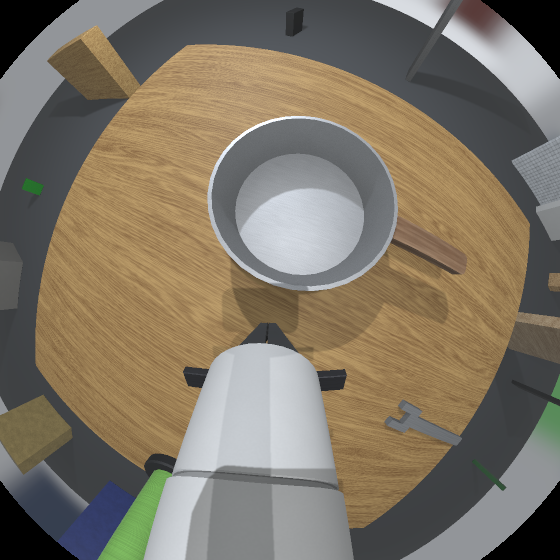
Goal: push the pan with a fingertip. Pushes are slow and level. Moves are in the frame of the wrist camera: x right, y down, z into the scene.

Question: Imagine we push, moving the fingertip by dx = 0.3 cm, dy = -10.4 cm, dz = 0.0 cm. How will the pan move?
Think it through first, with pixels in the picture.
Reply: The push goes from (268, 325) to (272, 201).
In the picture, it goes mostly up.
The center of mass is at (308, 205). Projected to the push's height, it's at (311, 198).
The push's line passes left of the center of mass.
Pushing up, left of the center of mass, turns it clockwise.
Answer: It slides, and turns clockwise by about 15° (seen from above).

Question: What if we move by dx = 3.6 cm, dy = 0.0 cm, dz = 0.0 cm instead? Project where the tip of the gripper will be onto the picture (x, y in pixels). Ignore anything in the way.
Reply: (312, 324)

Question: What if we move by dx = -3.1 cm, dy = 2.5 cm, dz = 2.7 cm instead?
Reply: (238, 343)

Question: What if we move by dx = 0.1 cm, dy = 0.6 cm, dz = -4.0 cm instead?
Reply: (266, 347)

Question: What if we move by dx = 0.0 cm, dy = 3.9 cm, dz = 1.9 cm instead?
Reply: (269, 360)

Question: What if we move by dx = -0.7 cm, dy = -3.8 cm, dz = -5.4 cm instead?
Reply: (250, 278)

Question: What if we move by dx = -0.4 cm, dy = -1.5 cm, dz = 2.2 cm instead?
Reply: (265, 304)

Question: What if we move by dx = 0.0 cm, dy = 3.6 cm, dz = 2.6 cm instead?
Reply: (270, 355)
